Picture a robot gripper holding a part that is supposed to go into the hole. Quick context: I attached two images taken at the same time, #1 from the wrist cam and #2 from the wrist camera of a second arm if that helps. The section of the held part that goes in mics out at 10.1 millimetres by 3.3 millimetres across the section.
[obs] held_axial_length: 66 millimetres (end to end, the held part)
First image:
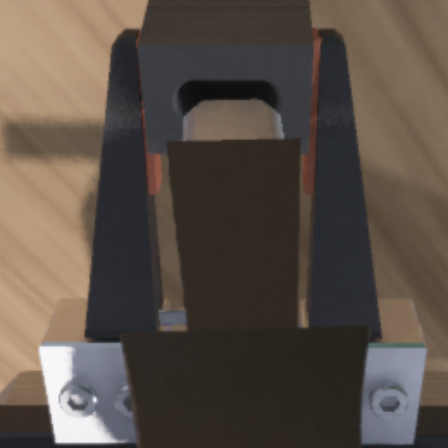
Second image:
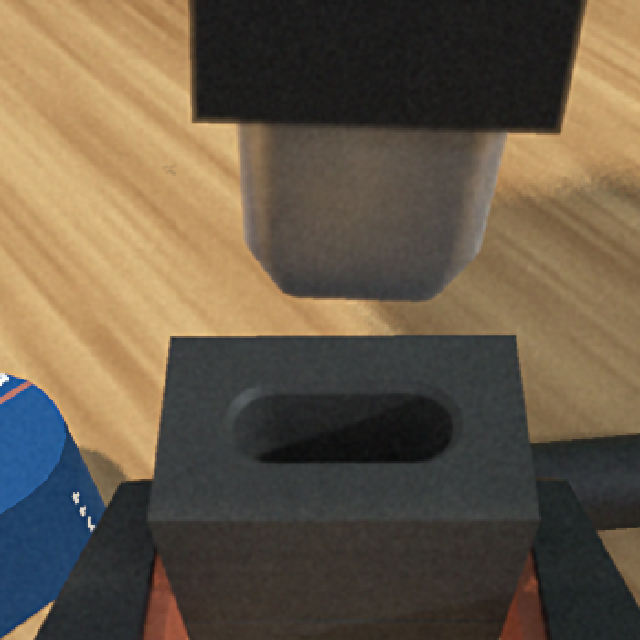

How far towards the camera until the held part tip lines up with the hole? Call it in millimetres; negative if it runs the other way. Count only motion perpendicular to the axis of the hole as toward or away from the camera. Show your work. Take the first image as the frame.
The first image: tip at (231, 111), hole at (226, 102)
The second image: tip at (359, 278), hole at (343, 422)
Let g be the gap along the axis, d the offset away from the first image's camera, and s the offset to the right in the first image
s ≈ 0.6 mm
In the first image it looks 0.8 mm out along the axis: 0.4 g + 0.92 d - 0.01 s = 0.8
In the second image it looks 6.4 mm out along the axis: 0.62 g - 0.78 d - 0.06 s = 6.4
Solving: g = 7.4 mm, d = -2.4 mm
Final answer: -2.4
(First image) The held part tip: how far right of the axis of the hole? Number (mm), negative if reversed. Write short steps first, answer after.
Tip at (231, 111), hole at (226, 102)
Gap along the axis ≈ 7.4 mm
Pushed straight in, it lands at (233, 81)
Its miss has a component of 5.1 px right
Scale that way ≈ 9.1 px/mm
Offset = 5.1 / 9.1 = 0.6 mm
Final answer: 0.6
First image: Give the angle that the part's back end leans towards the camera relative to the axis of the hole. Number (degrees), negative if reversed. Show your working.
Tip at (231, 111)
30 mm back along its center line: (240, 297)
If it were straight, that would be at (222, 278)
The difference has a component of 18.2 px farther from the camera
At about 10.47 px/mm, that's 18.2 / 10.47 = 1.7 mm
Its back end leans asin(1.7 / 30) = 3° that way, so its tip points closer to the camera
Final answer: -3
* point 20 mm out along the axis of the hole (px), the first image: (221, 194)
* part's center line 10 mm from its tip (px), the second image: (376, 75)
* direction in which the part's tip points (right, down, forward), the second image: [-0.04, 0.45, 0.89]
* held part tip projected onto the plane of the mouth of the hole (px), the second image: (357, 387)
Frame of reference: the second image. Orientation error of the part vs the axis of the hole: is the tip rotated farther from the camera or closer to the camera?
farther
